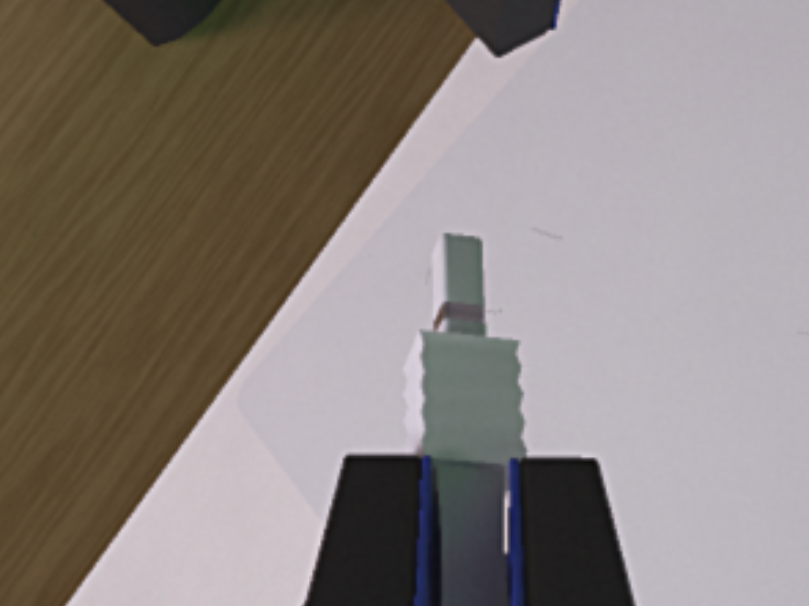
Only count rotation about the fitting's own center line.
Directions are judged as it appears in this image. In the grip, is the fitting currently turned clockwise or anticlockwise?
clockwise
